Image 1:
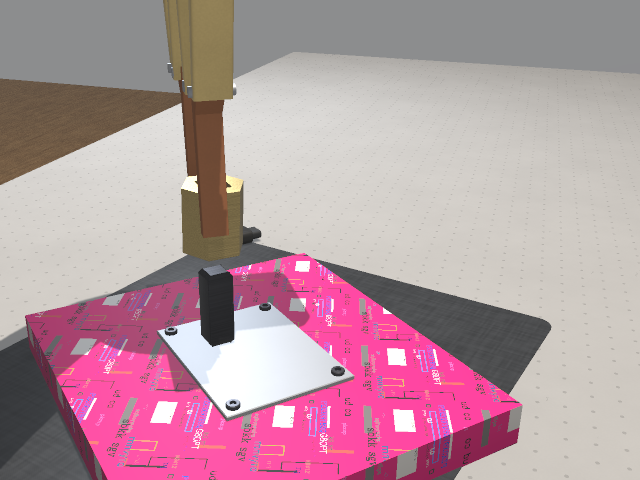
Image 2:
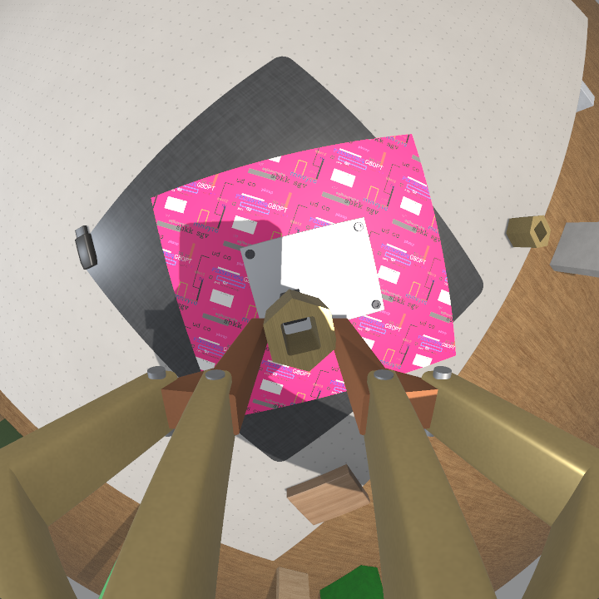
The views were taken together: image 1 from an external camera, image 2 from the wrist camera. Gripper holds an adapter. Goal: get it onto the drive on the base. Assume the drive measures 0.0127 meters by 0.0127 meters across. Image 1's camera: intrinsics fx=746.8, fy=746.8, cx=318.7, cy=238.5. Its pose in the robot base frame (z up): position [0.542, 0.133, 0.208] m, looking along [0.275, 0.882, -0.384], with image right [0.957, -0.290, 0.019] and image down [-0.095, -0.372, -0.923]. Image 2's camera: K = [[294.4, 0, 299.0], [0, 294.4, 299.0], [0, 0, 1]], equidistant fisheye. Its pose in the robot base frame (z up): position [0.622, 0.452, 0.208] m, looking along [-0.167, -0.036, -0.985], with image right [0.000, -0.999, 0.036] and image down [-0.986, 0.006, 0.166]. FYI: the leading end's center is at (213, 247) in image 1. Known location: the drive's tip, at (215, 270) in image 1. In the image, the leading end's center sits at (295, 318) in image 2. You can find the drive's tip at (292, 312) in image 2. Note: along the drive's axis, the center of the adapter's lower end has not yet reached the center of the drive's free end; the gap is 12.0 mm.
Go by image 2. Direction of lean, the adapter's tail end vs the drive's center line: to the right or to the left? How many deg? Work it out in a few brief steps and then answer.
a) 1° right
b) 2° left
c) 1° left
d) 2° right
Leading end at (295, 318)
30 mm back along its center line: (300, 335)
If it were straight, that would be at (297, 337)
The difference has a component of 3.0 px to the right
At about 2.65 px/mm, that's 3.0 / 2.65 = 1.1 mm
Its tail end leans asin(1.1 / 30) = 2° that way, so its leading end points to the left
Answer: d
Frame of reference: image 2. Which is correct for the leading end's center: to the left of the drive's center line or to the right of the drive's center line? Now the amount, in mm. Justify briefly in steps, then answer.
Leading end at (295, 318), drive at (292, 312)
Gap along the axis ≈ 12.0 mm
Pushed straight on, it lands at (295, 313)
Its miss has a component of 2.6 px to the right
Scale that way ≈ 1.94 px/mm
Offset = 2.6 / 1.94 = 1.3 mm
Answer: 1.3 mm right
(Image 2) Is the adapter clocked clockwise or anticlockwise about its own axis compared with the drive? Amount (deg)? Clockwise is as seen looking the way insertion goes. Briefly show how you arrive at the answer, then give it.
Across its leading end, its midline runs from (269, 325) to (321, 312)
Matched to the drive, that would run from (270, 325) to (321, 312)
So it's rolled about 2° clockwise
Answer: 2° clockwise
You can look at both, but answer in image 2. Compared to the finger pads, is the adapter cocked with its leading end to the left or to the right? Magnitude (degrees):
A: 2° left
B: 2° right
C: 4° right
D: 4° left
D
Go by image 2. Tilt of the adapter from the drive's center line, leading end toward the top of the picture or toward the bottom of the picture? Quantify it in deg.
1° down
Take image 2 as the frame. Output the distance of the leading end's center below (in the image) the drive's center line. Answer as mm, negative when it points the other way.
0.7
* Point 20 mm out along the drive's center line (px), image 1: (213, 230)
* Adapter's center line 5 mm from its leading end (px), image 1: (213, 237)
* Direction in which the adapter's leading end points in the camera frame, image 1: [-0.05, 0.91, 0.41]
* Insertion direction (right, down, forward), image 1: [-0.02, 0.92, 0.38]
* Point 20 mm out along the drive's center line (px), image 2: (293, 321)
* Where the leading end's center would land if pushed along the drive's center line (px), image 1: (214, 271)
